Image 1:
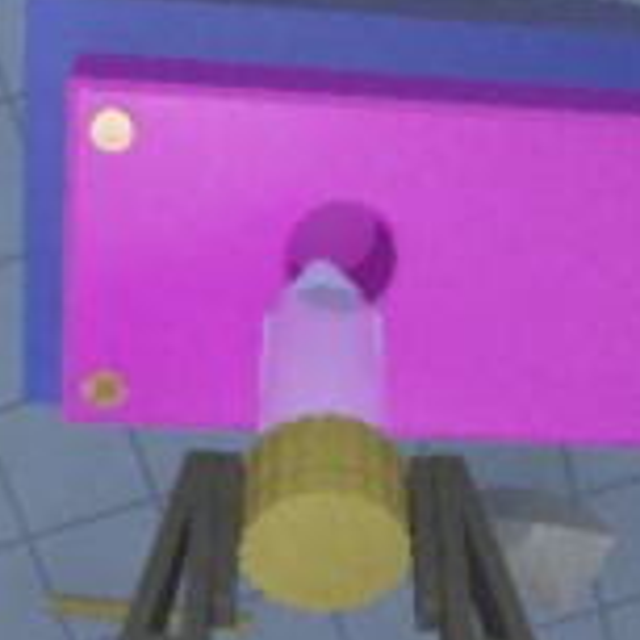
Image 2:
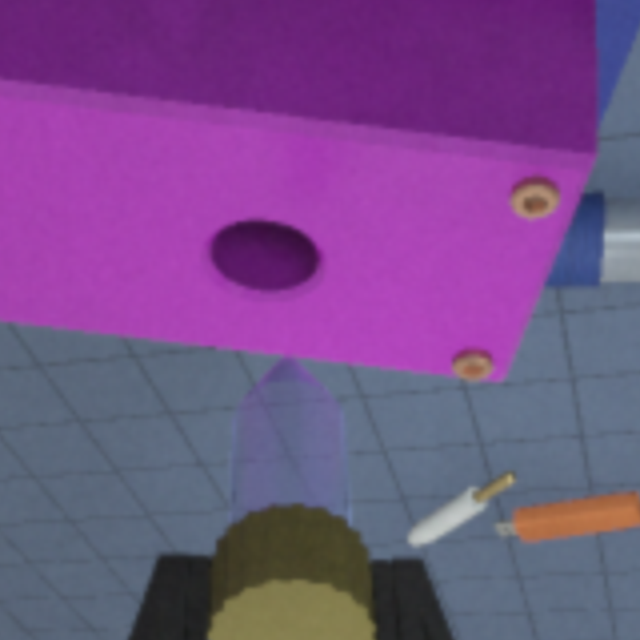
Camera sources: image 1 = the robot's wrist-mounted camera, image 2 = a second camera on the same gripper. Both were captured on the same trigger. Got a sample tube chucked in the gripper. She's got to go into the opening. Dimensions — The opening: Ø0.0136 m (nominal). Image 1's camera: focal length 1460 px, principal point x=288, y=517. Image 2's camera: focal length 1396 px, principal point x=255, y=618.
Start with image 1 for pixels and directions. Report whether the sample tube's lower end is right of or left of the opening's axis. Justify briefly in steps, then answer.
Tip at x=321, y=271, opening at x=343, y=262
Gap along the axis ≈ 13.4 mm
Pushed straight in, it lands at x=310, y=244
Its miss has a component of 33.5 px left
Scale that way ≈ 7.96 px/mm
Offset = 33.5 / 7.96 = 4.2 mm
Final answer: left
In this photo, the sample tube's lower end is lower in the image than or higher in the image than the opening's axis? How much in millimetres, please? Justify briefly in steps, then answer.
Tip at x=321, y=271, opening at x=343, y=262
Gap along the axis ≈ 13.4 mm
Pushed straight in, it lands at x=310, y=244
Its miss has a component of 18.8 px up in the image
Scale that way ≈ 7.9 px/mm
Offset = 18.8 / 7.9 = 2.4 mm
Final answer: 2.4 mm higher
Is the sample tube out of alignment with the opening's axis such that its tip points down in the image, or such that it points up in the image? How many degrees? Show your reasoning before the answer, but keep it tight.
Tip at x=321, y=271
30 mm back along its center line: x=323, y=443
If it were straight, that would be at x=352, y=347
The difference has a component of 101.9 px down in the image
At about 9.52 px/mm, that's 101.9 / 9.52 = 10.7 mm
Its tail end leans asin(10.7 / 30) = 21° that way, so its tip points up in the image
Final answer: 21 degrees up
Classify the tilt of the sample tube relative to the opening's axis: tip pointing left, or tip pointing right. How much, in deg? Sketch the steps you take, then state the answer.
Tip at x=321, y=271
30 mm back along its center line: x=323, y=443
If it were straight, that would be at x=352, y=347
The difference has a component of 24.9 px left
At about 9.99 px/mm, that's 24.9 / 9.99 = 2.5 mm
Its tail end leans asin(2.5 / 30) = 5° that way, so its tip points right
Final answer: 5 degrees right
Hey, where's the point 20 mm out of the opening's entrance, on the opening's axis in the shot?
x=364, y=305
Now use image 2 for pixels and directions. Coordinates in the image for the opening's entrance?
x=263, y=263
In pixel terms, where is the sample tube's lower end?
x=287, y=368
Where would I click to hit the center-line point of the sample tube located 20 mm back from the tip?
x=289, y=473
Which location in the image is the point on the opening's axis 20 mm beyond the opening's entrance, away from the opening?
x=247, y=400
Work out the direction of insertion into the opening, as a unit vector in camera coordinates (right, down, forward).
[0.10, -0.91, 0.41]
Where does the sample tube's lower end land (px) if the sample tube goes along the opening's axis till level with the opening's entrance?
x=297, y=277
